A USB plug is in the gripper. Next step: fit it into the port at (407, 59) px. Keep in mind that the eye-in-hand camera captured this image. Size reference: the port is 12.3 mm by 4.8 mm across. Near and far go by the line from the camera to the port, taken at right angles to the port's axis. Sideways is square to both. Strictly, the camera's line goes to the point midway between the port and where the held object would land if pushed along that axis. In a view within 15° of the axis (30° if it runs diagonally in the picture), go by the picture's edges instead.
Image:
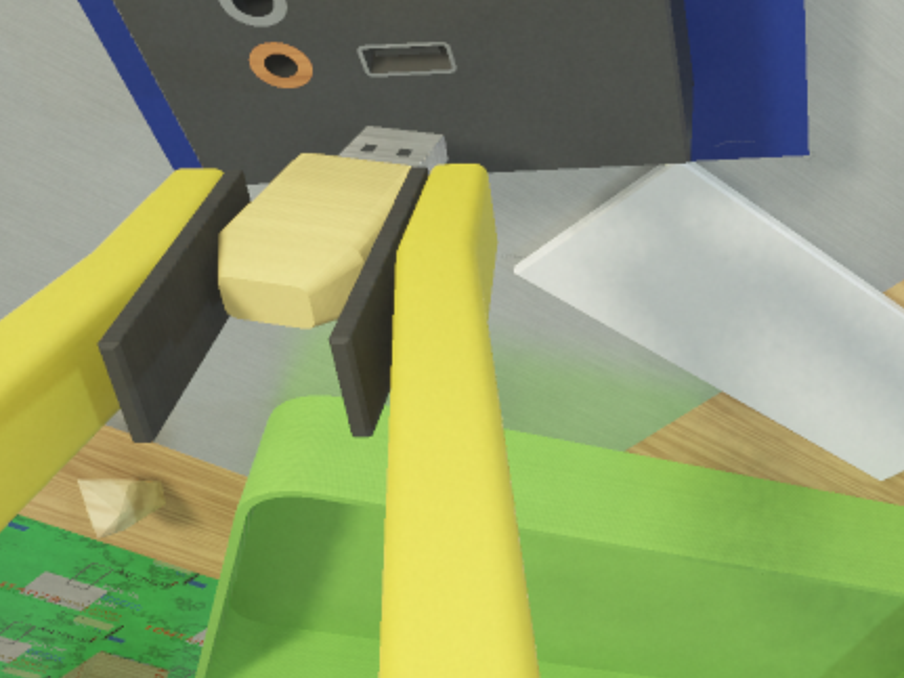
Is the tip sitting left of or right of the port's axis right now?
Right
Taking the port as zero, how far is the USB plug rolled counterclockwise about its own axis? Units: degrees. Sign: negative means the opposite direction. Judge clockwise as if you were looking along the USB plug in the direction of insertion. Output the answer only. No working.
-2
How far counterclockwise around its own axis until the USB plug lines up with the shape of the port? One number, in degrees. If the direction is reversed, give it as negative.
2
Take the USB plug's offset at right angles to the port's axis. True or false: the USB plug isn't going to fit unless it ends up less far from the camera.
True
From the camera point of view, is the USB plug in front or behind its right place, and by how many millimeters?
Behind, 6 mm
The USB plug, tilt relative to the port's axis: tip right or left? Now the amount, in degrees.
16° right
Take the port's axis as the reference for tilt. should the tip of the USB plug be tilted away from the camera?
no
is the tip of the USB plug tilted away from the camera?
yes
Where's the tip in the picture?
(407, 142)
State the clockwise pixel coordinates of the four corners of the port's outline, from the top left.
(361, 48), (445, 44), (452, 69), (370, 73)
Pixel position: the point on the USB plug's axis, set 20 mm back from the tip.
(335, 224)
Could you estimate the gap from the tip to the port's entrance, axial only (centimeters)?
1.0
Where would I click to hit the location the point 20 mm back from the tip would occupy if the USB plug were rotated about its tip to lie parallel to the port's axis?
(374, 251)
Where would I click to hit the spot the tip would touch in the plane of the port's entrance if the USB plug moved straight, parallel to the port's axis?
(422, 93)
